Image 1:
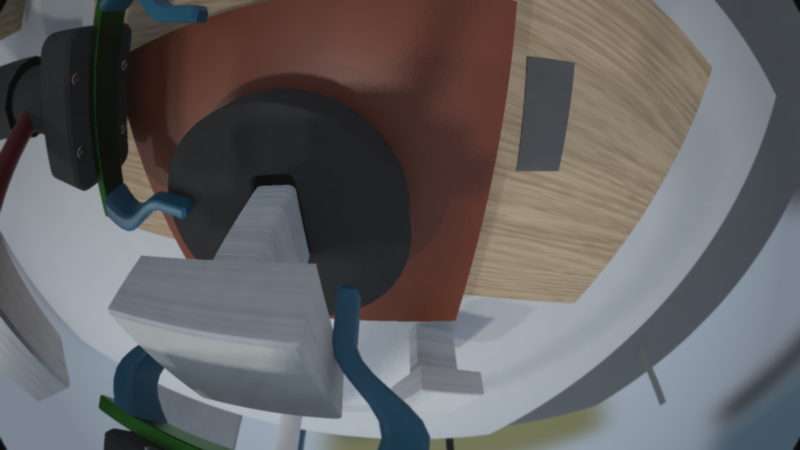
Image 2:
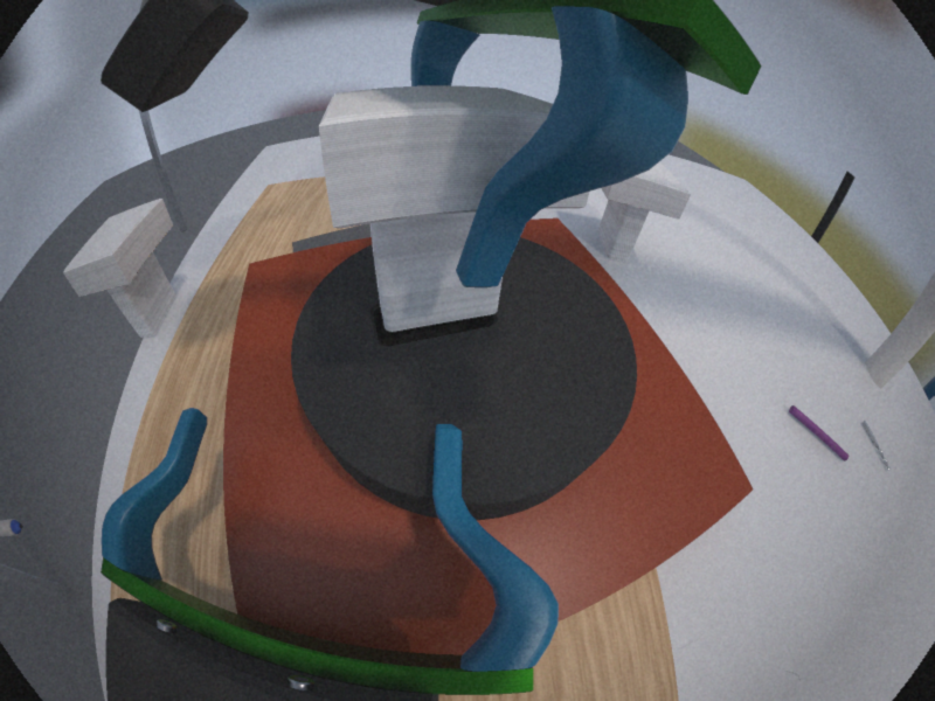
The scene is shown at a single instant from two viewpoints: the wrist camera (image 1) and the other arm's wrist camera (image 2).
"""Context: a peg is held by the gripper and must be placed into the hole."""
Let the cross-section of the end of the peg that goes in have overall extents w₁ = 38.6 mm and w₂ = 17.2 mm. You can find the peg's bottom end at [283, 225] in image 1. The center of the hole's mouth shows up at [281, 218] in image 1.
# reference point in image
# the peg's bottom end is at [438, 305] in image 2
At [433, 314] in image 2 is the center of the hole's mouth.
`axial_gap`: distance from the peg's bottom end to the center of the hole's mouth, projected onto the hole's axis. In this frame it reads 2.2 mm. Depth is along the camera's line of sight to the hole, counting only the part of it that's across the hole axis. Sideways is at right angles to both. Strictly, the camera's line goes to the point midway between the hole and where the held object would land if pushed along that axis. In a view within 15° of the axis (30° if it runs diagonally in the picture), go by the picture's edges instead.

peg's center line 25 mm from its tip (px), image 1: [266, 268]
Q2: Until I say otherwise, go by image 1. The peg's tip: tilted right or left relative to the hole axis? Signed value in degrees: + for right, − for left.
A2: -3
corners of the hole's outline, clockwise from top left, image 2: [371, 306], [479, 287], [497, 323], [379, 346]
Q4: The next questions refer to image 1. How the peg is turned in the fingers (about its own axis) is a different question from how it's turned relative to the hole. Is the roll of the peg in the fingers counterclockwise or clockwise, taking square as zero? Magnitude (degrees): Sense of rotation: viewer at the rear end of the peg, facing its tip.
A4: 2° clockwise
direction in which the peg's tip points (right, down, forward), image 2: [-0.06, 0.66, 0.75]
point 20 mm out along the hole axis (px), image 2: [433, 268]
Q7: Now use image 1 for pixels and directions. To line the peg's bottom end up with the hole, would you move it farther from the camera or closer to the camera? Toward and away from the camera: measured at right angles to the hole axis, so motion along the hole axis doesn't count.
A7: closer
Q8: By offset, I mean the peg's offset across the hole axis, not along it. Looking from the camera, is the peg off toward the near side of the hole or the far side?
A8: Far side
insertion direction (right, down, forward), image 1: [0.00, -0.61, 0.79]
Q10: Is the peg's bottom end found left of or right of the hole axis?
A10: right
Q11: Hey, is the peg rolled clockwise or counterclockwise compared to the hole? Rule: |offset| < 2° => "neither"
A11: neither
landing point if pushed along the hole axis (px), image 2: [438, 310]
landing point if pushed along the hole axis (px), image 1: [285, 222]
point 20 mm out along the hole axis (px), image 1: [264, 250]
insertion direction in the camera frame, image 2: [-0.08, 0.62, 0.78]
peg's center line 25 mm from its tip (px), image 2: [438, 242]
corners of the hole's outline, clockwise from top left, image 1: [250, 177], [292, 175], [310, 254], [273, 252]
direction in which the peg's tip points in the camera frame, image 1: [-0.05, -0.61, 0.79]
